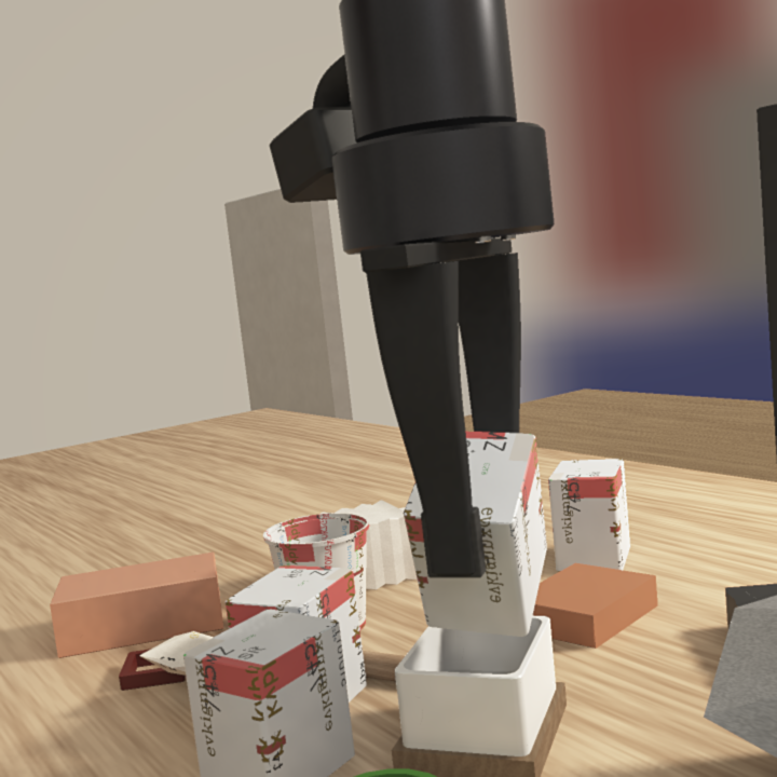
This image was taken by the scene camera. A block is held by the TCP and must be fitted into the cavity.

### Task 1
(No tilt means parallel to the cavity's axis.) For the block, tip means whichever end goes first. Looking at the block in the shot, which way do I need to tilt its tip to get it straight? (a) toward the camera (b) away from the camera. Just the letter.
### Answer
a
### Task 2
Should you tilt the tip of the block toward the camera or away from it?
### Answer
toward
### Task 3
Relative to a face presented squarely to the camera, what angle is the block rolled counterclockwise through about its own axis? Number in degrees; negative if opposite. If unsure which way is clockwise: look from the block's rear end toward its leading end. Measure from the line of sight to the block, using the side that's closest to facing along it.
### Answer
-17.7
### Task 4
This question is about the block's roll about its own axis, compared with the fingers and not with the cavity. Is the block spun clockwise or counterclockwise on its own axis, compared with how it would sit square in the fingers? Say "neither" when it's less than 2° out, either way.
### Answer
neither
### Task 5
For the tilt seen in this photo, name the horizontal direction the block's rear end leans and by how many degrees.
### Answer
Left, 2.5°
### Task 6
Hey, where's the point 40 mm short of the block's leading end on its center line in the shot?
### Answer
[474, 496]
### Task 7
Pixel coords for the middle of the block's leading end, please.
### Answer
[488, 584]
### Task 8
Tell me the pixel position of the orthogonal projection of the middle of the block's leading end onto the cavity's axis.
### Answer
[469, 582]
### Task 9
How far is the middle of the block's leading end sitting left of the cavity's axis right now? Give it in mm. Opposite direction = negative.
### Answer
-6.5
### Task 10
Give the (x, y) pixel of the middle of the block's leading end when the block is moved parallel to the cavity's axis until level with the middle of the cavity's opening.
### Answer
[494, 644]
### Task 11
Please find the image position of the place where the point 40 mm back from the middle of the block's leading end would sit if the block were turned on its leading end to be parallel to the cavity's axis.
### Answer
[477, 471]
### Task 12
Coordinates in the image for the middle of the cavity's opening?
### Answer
[475, 642]
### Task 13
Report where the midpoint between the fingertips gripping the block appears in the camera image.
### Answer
[482, 543]
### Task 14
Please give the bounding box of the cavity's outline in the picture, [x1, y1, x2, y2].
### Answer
[399, 615, 544, 675]
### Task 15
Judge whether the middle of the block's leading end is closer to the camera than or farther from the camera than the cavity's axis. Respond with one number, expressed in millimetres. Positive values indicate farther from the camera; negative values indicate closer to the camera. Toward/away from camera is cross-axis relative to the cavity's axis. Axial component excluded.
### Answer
-2.9
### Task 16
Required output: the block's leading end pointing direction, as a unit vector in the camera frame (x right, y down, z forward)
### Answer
[0.17, 0.82, 0.55]
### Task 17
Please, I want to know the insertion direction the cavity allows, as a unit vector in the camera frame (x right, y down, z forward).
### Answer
[0.11, 0.99, 0.13]
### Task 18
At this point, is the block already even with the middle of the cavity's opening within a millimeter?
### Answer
no
